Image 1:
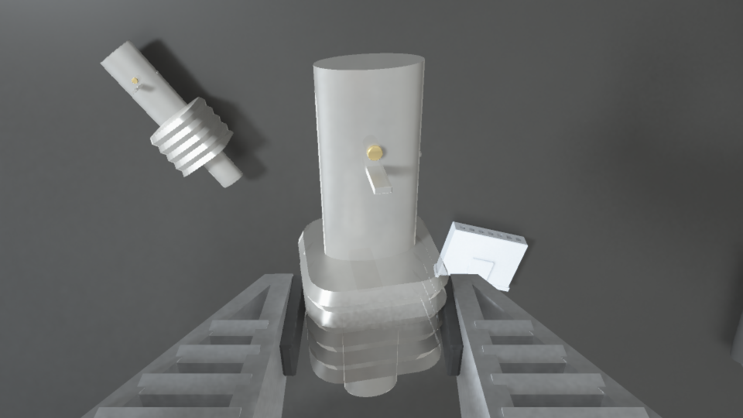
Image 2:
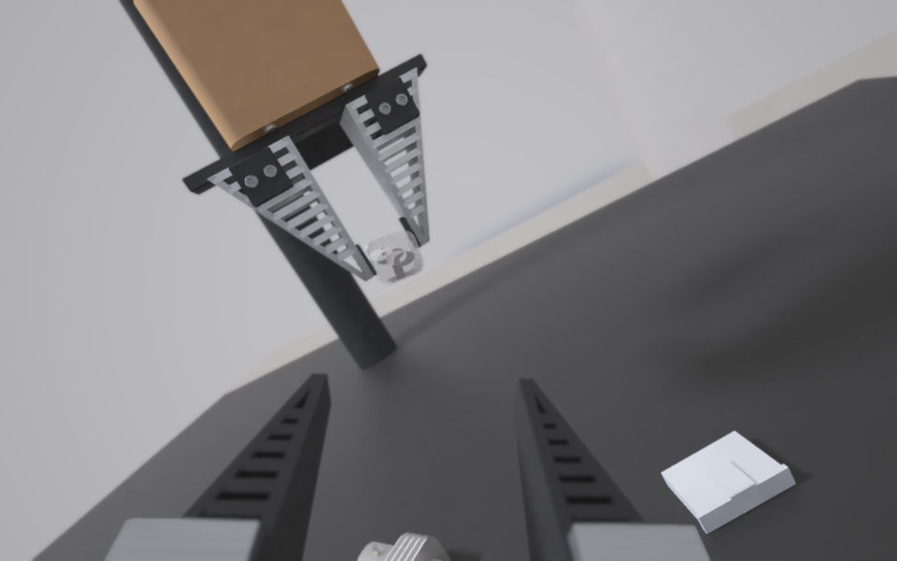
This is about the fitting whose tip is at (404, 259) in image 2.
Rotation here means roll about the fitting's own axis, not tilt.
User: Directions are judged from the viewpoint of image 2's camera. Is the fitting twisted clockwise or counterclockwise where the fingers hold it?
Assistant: clockwise
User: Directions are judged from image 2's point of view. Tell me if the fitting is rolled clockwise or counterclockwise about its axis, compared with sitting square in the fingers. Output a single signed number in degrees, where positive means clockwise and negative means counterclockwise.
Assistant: 11
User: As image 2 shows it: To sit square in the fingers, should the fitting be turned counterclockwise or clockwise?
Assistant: counterclockwise
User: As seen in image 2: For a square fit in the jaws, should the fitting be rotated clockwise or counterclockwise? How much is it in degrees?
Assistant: counterclockwise, 11°
